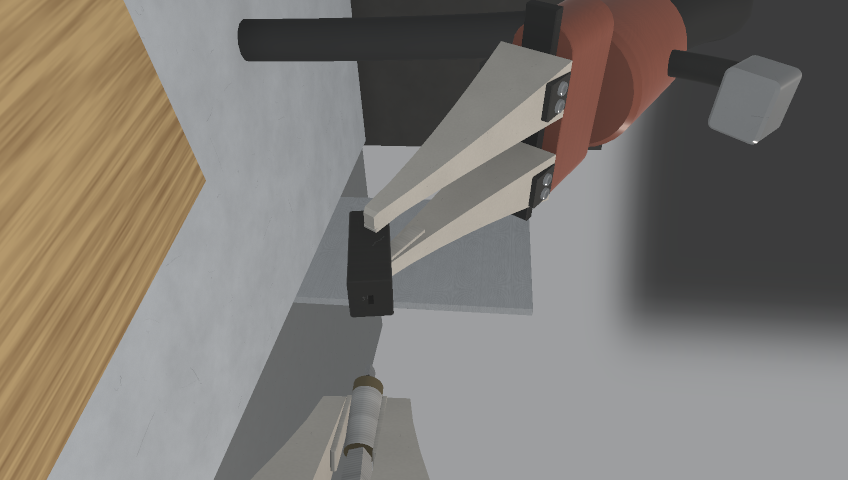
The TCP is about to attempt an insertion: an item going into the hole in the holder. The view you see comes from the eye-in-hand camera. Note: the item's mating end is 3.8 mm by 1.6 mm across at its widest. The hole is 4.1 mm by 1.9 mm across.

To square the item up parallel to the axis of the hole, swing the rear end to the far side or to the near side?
far side
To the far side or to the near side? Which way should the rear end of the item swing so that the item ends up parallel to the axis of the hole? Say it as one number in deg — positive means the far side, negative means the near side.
3
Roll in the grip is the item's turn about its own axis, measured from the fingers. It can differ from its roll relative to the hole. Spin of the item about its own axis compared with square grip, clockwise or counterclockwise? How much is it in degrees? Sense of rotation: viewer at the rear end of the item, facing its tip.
Can't tell exactly from this view: somewhere between 11° counterclockwise and 40° counterclockwise. I'd look again from closer, or from another side.
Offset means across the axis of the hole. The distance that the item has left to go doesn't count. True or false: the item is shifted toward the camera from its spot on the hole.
False
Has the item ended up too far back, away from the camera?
Yes
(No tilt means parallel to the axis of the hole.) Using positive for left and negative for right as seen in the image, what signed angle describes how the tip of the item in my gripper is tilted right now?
-6°
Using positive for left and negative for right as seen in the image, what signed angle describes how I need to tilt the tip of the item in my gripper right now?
6°
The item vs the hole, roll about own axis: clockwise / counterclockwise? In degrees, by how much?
Unclear from this view: somewhere between 16° counterclockwise and 45° counterclockwise. A closer look or another angle would help.
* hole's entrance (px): (370, 299)
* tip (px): (370, 366)
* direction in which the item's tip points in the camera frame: [0.02, -0.61, 0.79]
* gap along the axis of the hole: 22.5 mm
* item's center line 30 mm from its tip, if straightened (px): (371, 461)
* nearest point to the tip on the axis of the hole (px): (371, 355)
